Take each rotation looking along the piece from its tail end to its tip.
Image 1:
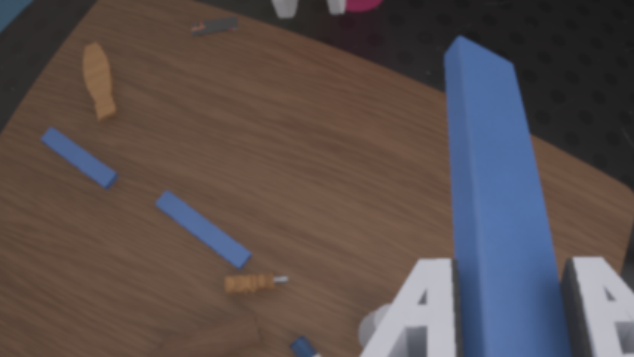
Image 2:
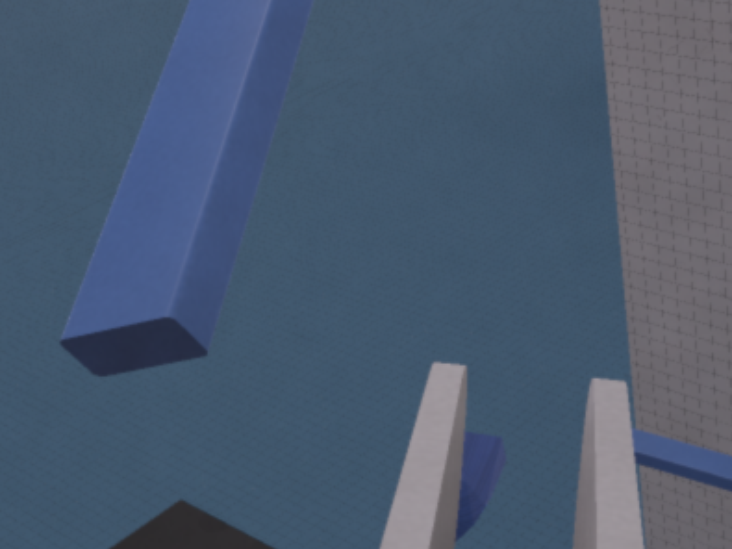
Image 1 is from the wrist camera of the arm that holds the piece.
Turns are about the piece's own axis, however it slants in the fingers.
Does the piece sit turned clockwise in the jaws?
Yes
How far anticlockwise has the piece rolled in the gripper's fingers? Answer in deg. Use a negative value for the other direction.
-31
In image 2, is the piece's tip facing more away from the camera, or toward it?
Toward
